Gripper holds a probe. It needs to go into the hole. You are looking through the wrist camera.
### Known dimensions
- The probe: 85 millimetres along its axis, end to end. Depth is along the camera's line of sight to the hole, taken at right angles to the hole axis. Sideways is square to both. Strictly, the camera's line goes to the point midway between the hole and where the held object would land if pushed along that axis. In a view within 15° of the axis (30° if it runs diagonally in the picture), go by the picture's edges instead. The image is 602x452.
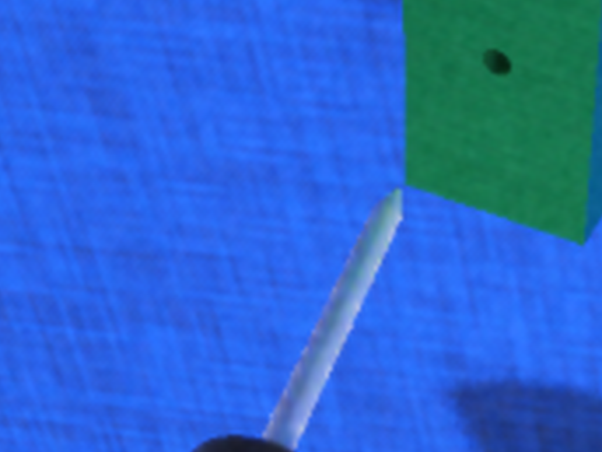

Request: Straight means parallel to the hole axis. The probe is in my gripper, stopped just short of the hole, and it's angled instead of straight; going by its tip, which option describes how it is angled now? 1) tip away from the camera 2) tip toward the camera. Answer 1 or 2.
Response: 1
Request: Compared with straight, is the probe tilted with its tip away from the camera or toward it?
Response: It's tilted with its tip away from the camera.
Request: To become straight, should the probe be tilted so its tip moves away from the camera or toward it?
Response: It should be tilted so its tip moves toward the camera.
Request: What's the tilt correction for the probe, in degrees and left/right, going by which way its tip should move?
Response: 8° right
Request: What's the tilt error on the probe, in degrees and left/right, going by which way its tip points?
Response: 8° left
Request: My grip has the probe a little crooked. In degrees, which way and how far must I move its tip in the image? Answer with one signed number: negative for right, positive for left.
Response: -8°
